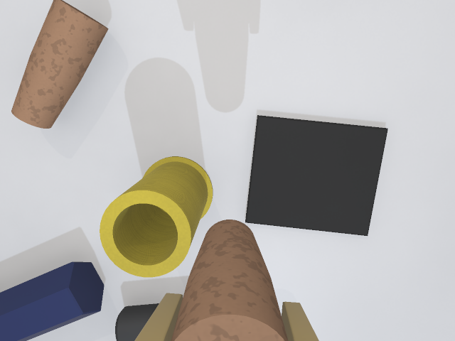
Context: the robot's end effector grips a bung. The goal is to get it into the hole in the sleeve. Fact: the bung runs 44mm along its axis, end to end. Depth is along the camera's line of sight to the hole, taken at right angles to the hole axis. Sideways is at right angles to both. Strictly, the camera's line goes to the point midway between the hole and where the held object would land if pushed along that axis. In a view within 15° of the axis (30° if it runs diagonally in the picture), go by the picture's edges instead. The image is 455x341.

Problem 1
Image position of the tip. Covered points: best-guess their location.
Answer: (229, 243)
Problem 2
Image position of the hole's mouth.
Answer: (145, 234)
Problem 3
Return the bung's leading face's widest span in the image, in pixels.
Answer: 52
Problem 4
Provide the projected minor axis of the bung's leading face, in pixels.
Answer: 48
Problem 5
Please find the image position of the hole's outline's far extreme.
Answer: (134, 262)
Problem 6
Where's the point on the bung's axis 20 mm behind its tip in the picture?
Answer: (229, 283)
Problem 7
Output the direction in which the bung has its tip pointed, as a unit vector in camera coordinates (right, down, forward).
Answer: [0.01, -0.20, 0.98]
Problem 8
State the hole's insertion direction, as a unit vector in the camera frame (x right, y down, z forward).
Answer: [0.05, -0.19, 0.98]
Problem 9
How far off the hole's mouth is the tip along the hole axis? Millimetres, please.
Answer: 2.3 mm
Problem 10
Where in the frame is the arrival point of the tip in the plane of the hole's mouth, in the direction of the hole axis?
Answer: (229, 240)
